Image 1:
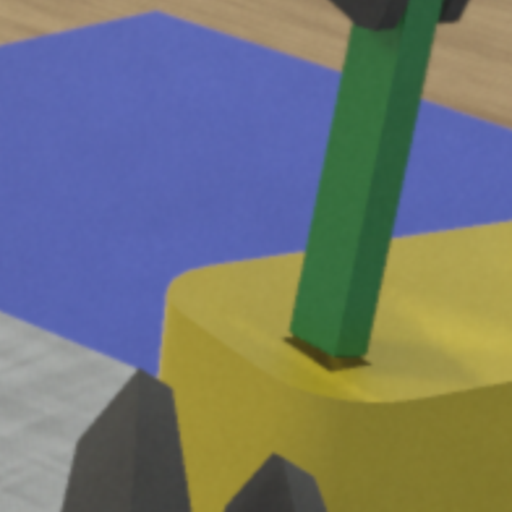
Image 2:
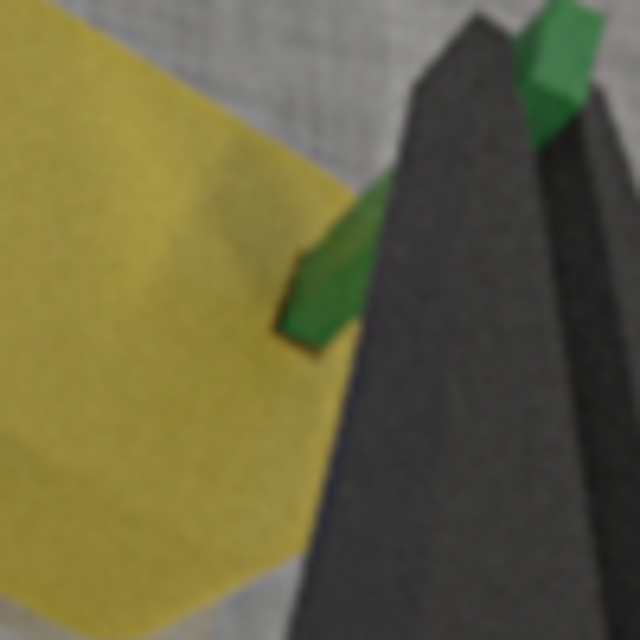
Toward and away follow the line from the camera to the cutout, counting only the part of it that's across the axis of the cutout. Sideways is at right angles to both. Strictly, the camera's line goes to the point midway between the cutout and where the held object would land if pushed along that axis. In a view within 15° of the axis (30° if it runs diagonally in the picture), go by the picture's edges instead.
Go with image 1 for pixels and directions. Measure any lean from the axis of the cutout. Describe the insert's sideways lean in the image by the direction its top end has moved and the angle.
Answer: Right, 4°
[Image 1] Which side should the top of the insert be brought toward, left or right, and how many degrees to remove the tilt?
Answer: Left, 4°
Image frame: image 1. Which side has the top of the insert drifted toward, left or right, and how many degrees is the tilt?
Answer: Right, 4°
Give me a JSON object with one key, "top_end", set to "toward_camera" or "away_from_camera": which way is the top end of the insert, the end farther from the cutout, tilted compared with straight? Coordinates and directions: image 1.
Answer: {"top_end": "away_from_camera"}
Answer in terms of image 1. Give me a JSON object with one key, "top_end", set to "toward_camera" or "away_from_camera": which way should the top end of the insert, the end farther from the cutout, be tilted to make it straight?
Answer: {"top_end": "toward_camera"}
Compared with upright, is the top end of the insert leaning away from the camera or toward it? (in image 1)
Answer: away
